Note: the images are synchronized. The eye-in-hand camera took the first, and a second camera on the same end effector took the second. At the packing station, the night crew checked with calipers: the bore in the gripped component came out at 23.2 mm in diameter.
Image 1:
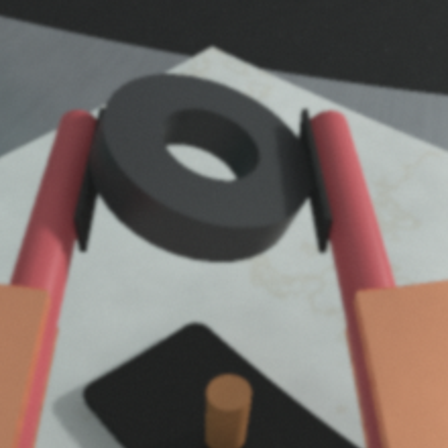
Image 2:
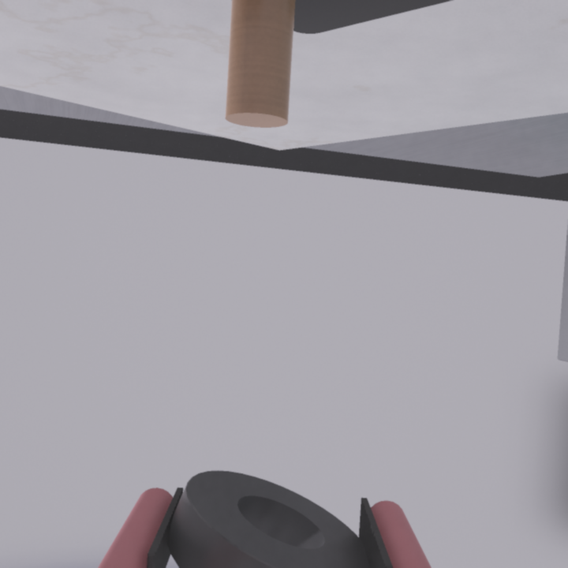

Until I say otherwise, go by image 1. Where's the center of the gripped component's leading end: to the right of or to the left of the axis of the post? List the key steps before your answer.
Leading end at (193,179), post at (229,392)
Gap along the axis ≈ 95.1 mm
Pushed straight on, it lands at (194,374)
Its miss has a component of 35.5 px to the left
Scale that way ≈ 3.09 px/mm
Offset = 35.5 / 3.09 = 11.5 mm
Answer: left

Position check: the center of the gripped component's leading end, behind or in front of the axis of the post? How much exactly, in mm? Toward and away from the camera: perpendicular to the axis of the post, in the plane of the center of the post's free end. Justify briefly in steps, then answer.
Image 1: leading end at (193,179), post at (229,392)
Image 2: leading end at (281,520), post at (256,120)
Let g be the gap along the axis, d the offset away from image 1's camera, and s the offset to the right in image 1
s ≈ -11.5 mm
In image 1 it looks 49.2 mm out along the axis: 0.46 g + 0.89 d + 0.05 s = 49.2
In image 2 it looks 94.3 mm out along the axis: 0.98 g + 0.22 d = 94.3
Solving: g = 94.7 mm, d = 7.0 mm
Answer: behind, 7.0 mm

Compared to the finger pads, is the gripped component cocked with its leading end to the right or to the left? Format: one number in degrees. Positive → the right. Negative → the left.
-20

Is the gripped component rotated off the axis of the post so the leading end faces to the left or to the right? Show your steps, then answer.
Leading end at (193,179)
10 mm back along its center line: (207,149)
If it were straight, that would be at (192,147)
The difference has a component of 15.0 px to the right
At about 4.48 px/mm, that's 15.0 / 4.48 = 3.3 mm
Its back end leans asin(3.3 / 10) = 19° that way, so its leading end points to the left
Answer: left

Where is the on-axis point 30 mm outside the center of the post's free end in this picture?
(232,348)

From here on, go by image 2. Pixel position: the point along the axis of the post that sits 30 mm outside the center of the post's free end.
(249,252)

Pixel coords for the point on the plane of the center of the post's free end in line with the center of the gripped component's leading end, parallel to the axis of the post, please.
(304,130)

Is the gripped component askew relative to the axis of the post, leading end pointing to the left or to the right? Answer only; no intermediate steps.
right

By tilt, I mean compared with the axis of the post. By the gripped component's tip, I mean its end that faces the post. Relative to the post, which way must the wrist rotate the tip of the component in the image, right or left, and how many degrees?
Left, 20 degrees
